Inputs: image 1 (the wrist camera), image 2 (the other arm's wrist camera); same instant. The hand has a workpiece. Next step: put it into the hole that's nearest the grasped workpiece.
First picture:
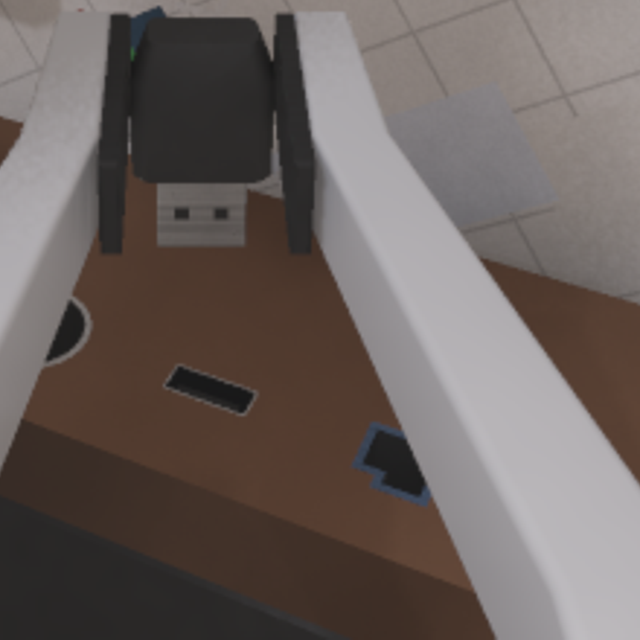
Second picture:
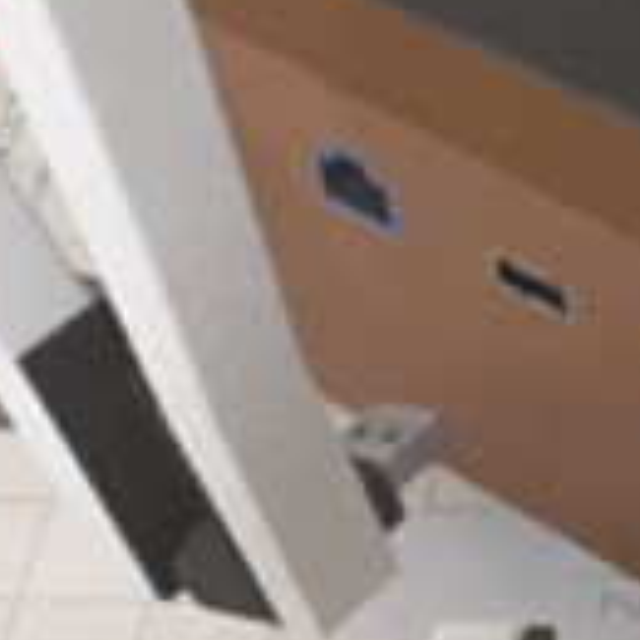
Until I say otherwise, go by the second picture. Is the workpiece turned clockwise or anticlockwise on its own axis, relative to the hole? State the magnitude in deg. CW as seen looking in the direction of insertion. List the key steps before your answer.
Across its leading end, its midline runs from (408, 405) to (424, 436)
Matched to the hole, that would run from (414, 407) to (418, 434)
So it's rolled about 25° anticlockwise
Answer: 25° anticlockwise

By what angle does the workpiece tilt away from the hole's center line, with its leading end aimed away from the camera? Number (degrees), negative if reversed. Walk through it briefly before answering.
If it were straight, the workpiece would be seen about 63° from end-on
It's seen about 61° from end-on
Its tail end leans 63 - 61 = 2° nearer to the camera, so its leading end points further from the camera
Answer: 2

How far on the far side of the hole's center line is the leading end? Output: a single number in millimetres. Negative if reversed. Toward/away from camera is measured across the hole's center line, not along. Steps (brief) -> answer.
The second picture: leading end at (416, 421), hole at (531, 285)
The first picture: leading end at (201, 237), hole at (210, 389)
Let g be the gap along the axis, d the offset away from the second picture's camera, and s the offset downward in the second picture
s ≈ 3.3 mm
In the second picture it looks 20.7 mm out along the axis: 0.86 g + 0.52 d = 20.7
In the first picture it looks -2.5 mm across the axis (right is positive): 0.85 d - 0.53 s = -2.5
Solving: g = 24.6 mm, d = -0.9 mm
Answer: -0.9
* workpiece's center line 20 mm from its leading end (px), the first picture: (202, 114)
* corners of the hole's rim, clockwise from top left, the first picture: (178, 366), (256, 393), (243, 414), (164, 386)
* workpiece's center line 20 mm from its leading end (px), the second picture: (299, 523)
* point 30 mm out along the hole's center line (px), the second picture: (364, 428)
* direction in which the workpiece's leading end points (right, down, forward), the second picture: [0.57, -0.59, 0.57]
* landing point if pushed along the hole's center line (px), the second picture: (551, 303)
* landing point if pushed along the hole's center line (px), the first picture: (194, 377)

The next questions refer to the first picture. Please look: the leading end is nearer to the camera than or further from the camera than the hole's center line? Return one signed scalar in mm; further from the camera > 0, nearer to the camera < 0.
2.3

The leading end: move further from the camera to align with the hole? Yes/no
no
